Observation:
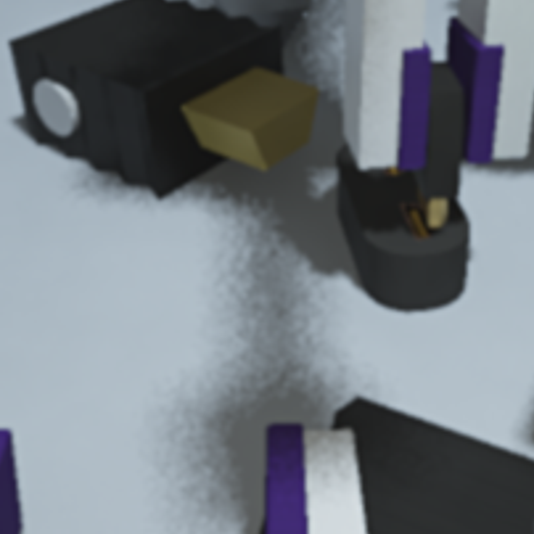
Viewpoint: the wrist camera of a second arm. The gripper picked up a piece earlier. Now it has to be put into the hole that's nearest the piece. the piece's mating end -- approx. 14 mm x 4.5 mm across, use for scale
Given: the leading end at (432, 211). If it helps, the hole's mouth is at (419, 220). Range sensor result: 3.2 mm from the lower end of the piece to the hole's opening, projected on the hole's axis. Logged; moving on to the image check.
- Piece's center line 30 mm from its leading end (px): (436, 99)
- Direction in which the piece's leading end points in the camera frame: [0.00, 0.87, 0.50]
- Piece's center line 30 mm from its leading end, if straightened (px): (437, 102)
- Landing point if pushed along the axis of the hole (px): (431, 222)

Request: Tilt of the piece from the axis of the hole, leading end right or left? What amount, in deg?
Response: Right, 1°

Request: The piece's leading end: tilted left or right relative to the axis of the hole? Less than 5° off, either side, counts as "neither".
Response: neither
